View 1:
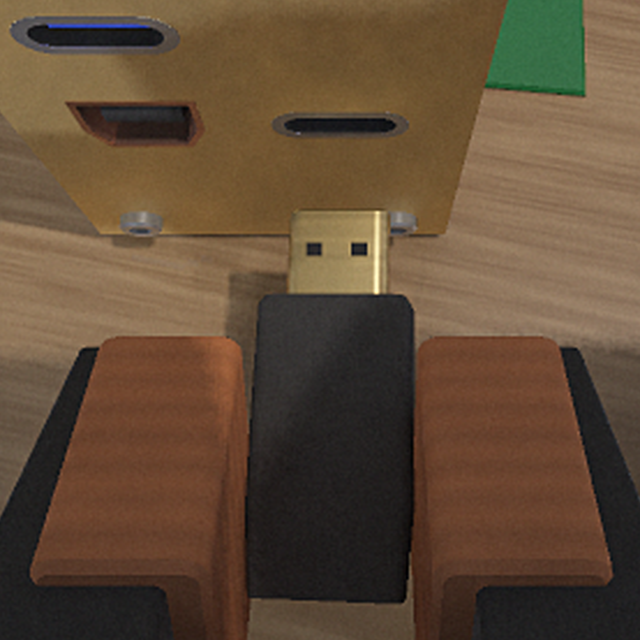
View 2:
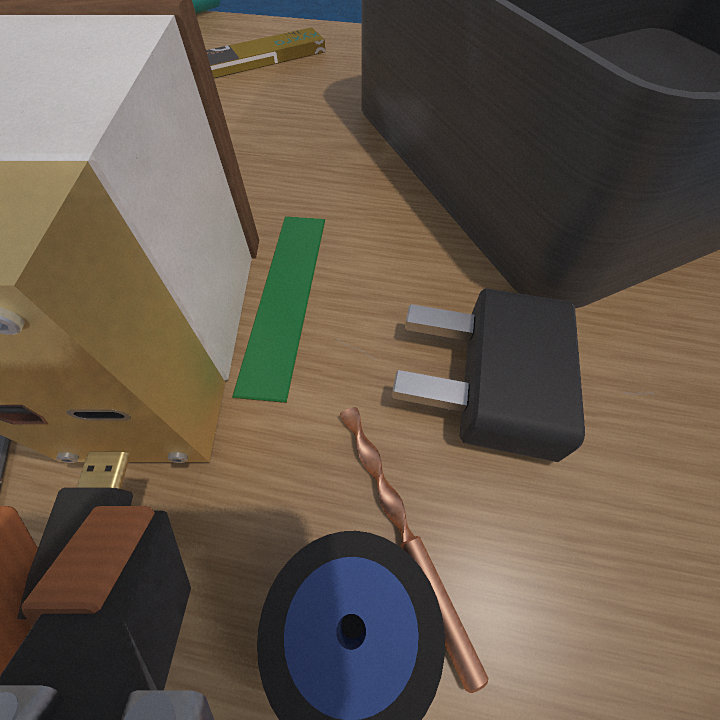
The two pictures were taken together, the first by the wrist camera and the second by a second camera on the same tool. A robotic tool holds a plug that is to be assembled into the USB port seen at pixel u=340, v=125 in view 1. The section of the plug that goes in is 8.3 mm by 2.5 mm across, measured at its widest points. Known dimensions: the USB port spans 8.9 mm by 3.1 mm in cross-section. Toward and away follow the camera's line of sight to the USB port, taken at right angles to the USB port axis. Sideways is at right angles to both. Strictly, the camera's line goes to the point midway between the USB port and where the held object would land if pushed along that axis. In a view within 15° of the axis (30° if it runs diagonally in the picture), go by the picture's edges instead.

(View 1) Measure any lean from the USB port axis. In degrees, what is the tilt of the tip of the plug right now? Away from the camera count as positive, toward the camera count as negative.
-3°

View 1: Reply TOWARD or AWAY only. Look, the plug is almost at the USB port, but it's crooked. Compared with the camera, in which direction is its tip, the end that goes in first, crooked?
TOWARD

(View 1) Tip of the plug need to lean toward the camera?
No

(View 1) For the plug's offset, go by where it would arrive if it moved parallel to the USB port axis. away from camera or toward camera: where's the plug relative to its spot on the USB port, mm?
away from camera, 6.7 mm
